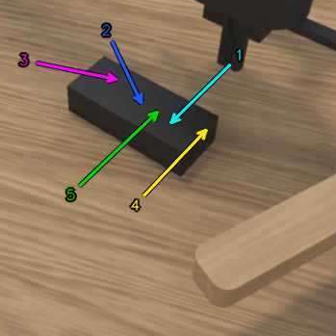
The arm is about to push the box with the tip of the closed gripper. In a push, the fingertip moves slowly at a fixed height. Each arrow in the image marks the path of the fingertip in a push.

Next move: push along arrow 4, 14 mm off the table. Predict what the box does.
It slides, and turns counterclockwise by about 30° (seen from above).
